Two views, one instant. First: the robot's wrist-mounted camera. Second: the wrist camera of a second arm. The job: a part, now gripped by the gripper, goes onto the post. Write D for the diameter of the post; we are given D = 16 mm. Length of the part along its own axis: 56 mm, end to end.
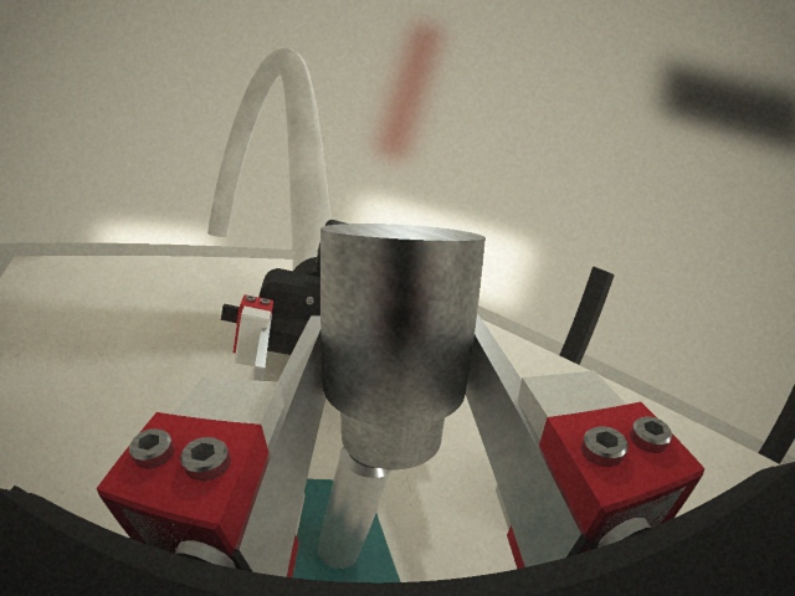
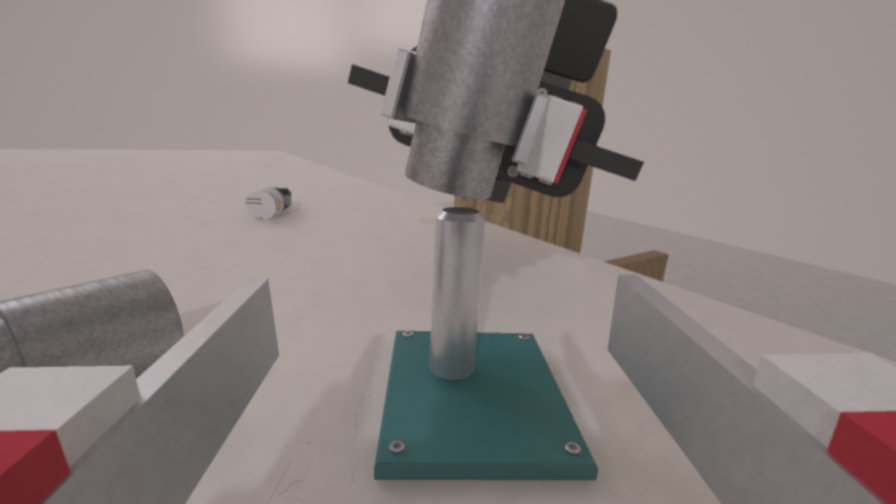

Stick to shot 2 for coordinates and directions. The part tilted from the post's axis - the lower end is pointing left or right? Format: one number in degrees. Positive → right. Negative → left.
-12

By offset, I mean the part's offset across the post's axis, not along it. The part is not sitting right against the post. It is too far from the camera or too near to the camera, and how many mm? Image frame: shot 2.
Too far from the camera, by 0.8 mm.

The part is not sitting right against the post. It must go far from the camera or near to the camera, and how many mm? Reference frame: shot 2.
Near to the camera, by 0.8 mm.

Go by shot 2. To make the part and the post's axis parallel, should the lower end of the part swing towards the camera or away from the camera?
Towards

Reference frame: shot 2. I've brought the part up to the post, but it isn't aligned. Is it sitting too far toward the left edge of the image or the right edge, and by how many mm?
The left edge, 4.6 mm

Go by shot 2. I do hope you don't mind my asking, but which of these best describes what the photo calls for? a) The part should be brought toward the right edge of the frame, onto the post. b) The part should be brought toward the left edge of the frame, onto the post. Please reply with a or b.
a

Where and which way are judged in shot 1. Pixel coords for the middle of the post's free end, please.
(368, 453)

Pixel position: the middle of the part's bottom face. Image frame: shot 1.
(391, 436)

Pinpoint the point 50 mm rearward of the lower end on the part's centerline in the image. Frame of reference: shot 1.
(401, 255)

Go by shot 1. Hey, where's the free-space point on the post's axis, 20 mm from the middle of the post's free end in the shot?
(385, 398)

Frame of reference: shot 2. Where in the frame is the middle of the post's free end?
(460, 210)

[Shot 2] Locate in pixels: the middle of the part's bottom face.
(447, 185)

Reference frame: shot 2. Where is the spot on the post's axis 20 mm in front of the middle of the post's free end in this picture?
(464, 145)

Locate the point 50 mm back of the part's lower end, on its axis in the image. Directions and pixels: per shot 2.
(493, 9)

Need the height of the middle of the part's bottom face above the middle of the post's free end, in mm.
7.8 mm

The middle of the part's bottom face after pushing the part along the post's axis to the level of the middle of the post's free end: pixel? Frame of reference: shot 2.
(446, 209)

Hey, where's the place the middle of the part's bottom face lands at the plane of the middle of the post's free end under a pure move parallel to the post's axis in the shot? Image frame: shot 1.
(384, 456)

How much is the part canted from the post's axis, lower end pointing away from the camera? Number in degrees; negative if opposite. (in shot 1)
3
